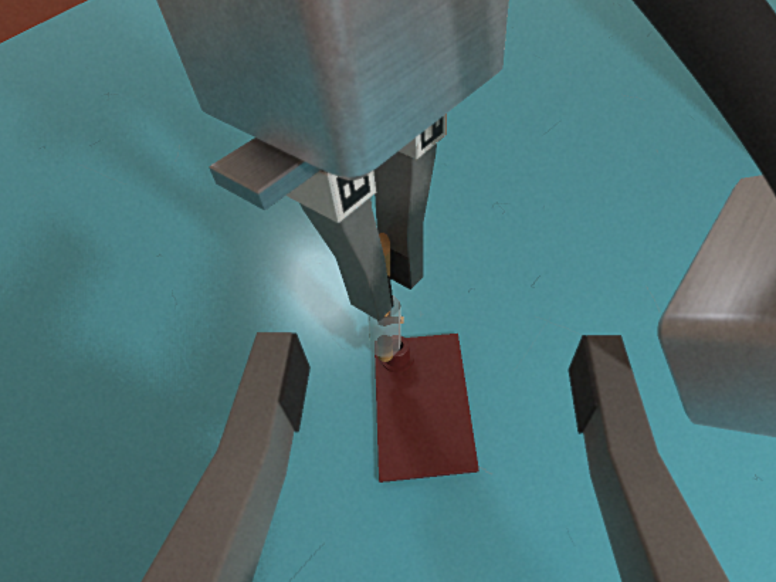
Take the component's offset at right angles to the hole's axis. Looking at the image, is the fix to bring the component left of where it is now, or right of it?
The fix is to bring it right.
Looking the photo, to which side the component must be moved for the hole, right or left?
Right
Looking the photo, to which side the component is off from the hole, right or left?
Left
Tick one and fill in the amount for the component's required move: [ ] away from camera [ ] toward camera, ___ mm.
Away from camera, 6.3 mm
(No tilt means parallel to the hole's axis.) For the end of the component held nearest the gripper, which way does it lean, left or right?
right
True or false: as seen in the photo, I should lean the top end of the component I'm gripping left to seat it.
True
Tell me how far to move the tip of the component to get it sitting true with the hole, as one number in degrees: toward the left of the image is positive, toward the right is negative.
-5°
